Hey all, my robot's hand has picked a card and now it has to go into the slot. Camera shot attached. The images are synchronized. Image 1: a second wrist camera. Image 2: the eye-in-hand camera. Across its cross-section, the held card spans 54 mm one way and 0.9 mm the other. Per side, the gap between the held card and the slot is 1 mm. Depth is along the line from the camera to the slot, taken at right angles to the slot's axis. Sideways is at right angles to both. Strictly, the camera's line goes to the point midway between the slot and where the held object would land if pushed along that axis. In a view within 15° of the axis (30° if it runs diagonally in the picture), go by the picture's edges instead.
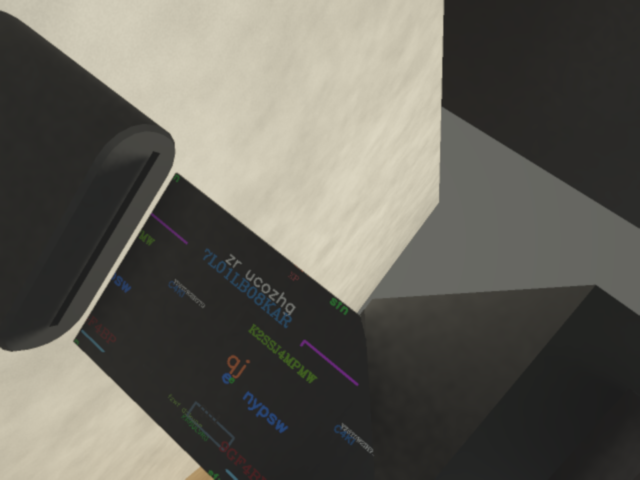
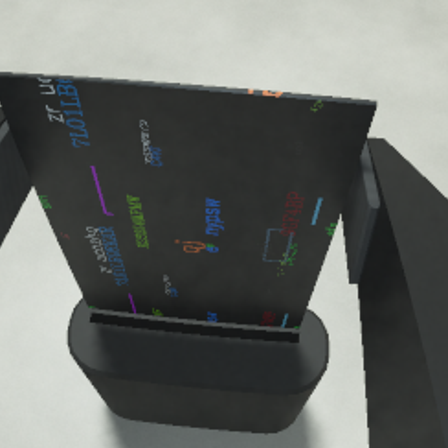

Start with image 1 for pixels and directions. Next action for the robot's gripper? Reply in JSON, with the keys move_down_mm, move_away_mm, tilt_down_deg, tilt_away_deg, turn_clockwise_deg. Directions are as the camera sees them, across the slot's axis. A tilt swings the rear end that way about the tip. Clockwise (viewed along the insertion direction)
{"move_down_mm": 0.1, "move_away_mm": -0.1, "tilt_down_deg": 0, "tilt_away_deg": 0, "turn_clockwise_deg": 0}
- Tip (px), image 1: [123, 259]
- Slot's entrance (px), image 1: [103, 242]
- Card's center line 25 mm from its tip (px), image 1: [192, 320]
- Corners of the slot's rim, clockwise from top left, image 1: [153, 151], [160, 153], [57, 325], [48, 327]
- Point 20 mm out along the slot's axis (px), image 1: [156, 289]
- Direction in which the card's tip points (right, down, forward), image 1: [-0.78, -0.59, 0.24]
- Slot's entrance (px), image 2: [193, 329]
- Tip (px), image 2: [192, 318]
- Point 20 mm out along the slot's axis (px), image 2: [191, 300]
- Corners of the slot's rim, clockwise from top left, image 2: [91, 312], [299, 332], [299, 343], [89, 322]
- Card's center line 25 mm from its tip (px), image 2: [189, 277]
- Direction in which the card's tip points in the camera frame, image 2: [-0.04, 0.59, 0.81]
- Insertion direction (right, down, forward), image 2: [-0.03, 0.59, 0.81]
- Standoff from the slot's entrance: 8 mm
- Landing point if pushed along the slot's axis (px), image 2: [193, 328]
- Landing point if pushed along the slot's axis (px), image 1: [103, 242]
